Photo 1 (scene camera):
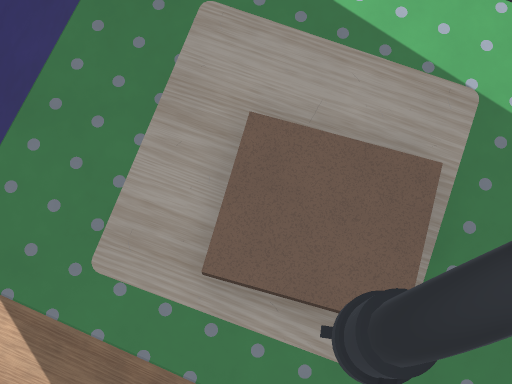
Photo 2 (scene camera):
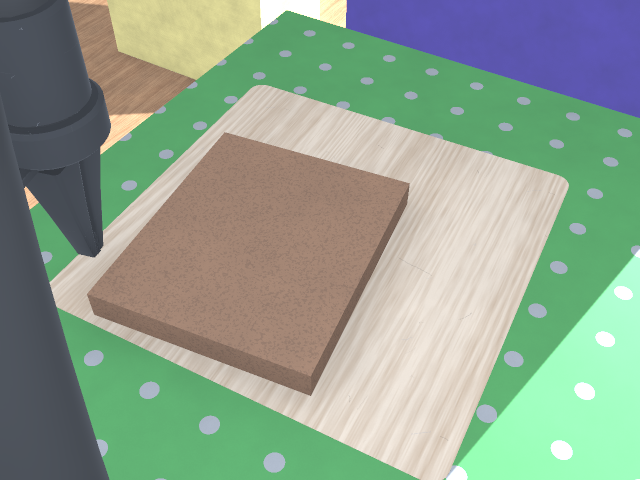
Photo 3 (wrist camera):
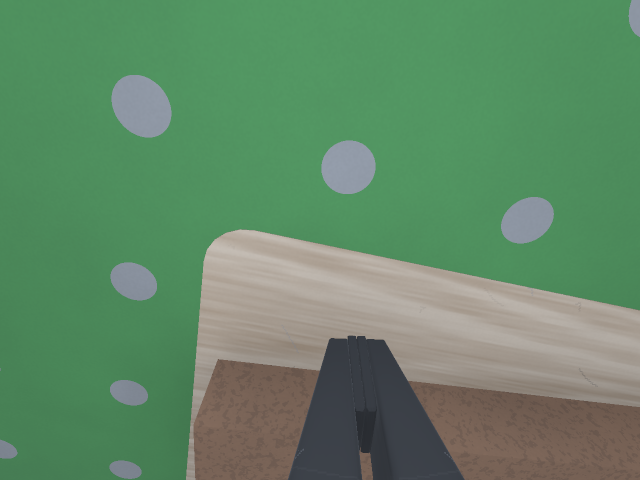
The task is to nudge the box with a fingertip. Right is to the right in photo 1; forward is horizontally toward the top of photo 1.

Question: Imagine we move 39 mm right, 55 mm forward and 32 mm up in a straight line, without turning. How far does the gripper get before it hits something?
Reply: All the way
